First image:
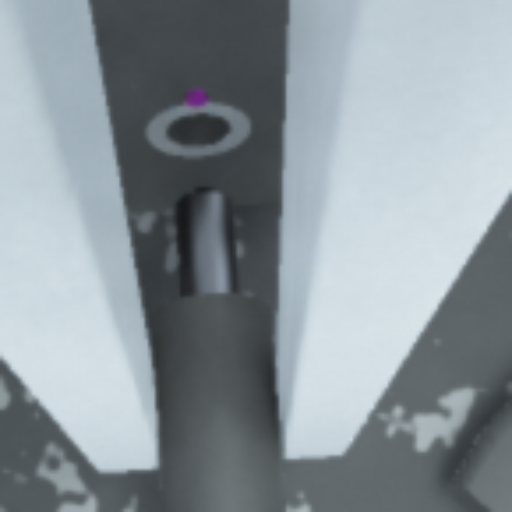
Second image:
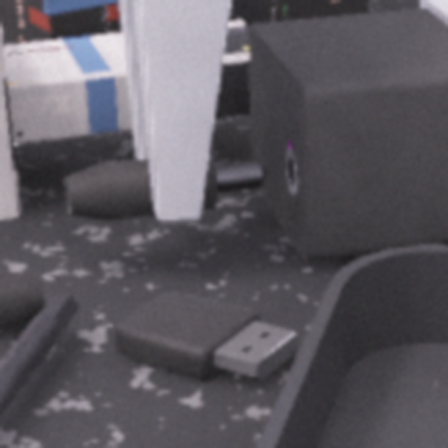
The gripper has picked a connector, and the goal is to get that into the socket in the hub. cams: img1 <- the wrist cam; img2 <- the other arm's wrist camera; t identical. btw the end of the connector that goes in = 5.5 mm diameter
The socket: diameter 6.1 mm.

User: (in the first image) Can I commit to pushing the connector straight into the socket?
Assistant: Yes. It's lined up and straight, so guide it straight in.
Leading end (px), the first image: (203,196)
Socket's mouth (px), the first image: (198,130)
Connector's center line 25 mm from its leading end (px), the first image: (221,467)
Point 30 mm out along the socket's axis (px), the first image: (220,456)
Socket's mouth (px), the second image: (291,171)
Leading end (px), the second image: (263,174)
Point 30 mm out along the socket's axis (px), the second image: (148,188)
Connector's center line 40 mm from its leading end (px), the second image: (69,196)
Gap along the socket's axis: 6.1 mm
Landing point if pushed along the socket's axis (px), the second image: (291,171)
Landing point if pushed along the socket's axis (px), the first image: (198,129)
